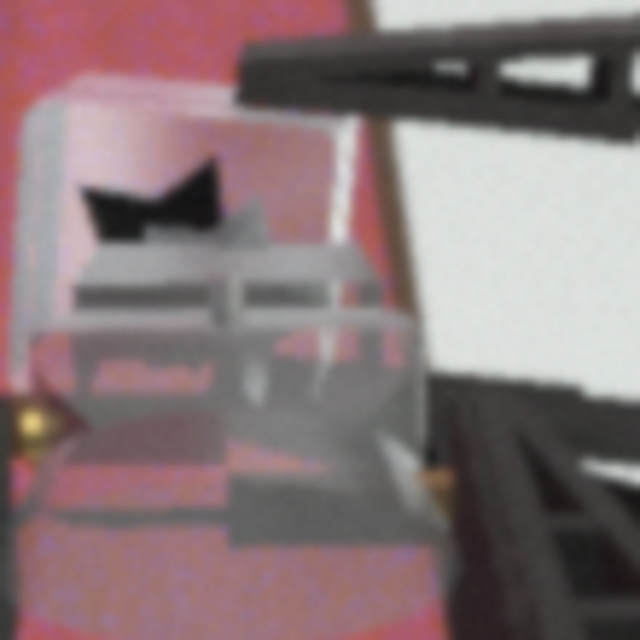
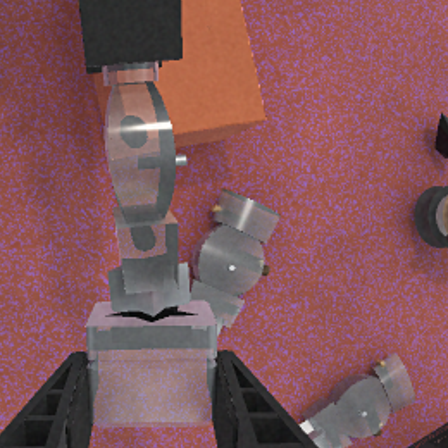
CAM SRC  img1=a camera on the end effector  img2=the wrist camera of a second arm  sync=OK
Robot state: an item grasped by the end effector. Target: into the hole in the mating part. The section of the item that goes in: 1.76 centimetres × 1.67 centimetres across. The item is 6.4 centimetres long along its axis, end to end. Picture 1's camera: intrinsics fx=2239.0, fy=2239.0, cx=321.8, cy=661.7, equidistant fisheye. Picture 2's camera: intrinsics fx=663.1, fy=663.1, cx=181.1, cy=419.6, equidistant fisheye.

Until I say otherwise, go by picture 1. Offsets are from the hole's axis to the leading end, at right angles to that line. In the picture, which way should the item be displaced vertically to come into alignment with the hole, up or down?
Up
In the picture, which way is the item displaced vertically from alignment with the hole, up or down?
Down
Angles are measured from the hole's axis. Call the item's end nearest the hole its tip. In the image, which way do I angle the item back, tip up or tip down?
Tip down
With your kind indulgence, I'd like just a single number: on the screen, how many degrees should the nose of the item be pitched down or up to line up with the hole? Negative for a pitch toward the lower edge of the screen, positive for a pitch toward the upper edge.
-5°
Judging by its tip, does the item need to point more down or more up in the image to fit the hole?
down
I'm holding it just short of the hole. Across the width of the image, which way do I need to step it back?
To the left.
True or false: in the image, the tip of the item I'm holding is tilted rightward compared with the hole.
False
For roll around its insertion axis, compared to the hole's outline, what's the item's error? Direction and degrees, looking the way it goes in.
Counterclockwise 5°
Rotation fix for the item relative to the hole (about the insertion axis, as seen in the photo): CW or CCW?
CW
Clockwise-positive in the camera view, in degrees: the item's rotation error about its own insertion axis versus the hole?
-5°
